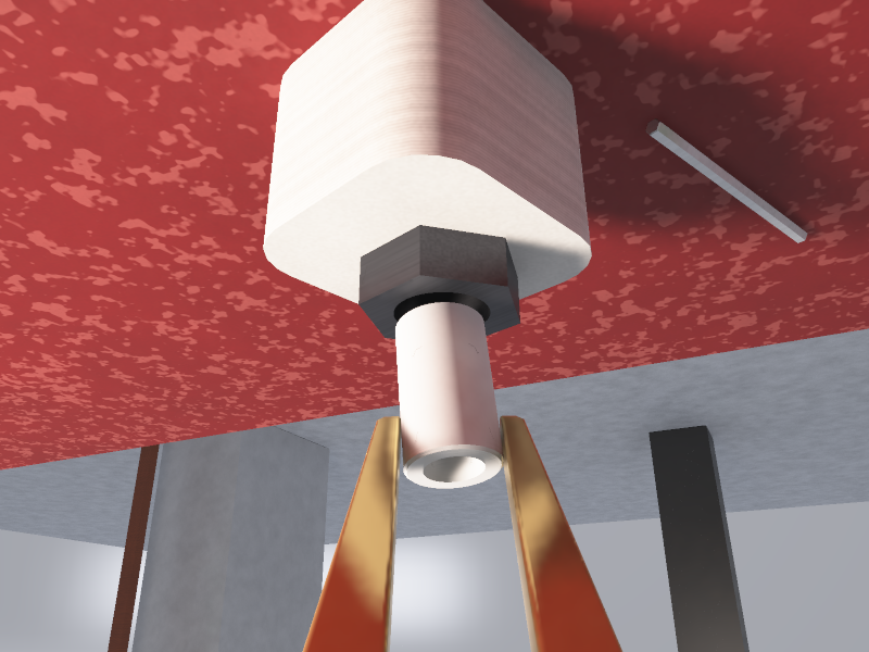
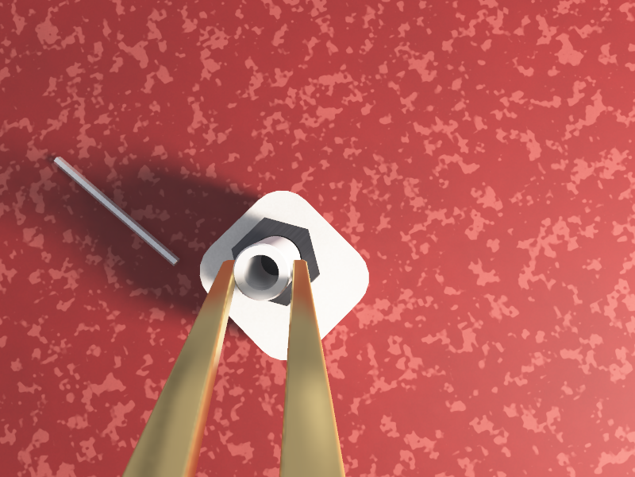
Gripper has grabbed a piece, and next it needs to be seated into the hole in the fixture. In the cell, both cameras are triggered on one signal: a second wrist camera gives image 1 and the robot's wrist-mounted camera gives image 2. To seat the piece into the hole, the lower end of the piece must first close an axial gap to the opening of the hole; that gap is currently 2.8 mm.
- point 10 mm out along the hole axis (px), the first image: (442, 368)
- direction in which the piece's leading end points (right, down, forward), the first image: [-0.08, -0.82, 0.57]
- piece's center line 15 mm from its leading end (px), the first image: (447, 406)
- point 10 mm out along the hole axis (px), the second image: (272, 259)
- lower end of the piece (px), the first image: (439, 329)
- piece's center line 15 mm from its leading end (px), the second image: (267, 267)
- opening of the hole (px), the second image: (275, 261)
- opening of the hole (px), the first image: (441, 314)
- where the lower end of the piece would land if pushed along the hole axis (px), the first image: (439, 314)

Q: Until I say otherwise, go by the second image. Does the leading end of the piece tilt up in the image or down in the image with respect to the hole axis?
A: up

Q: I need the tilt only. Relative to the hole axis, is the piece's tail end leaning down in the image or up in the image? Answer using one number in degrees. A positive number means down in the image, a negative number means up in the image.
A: 10.5
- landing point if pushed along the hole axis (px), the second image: (276, 261)
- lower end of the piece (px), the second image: (276, 260)

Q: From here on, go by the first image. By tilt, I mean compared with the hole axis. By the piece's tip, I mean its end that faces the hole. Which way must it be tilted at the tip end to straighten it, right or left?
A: right

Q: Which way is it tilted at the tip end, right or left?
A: left
